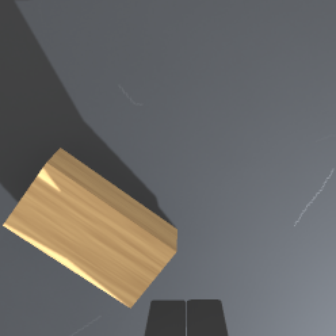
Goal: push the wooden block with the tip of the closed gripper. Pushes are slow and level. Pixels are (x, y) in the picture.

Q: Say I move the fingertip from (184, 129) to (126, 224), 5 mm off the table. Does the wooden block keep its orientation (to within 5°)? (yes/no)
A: no
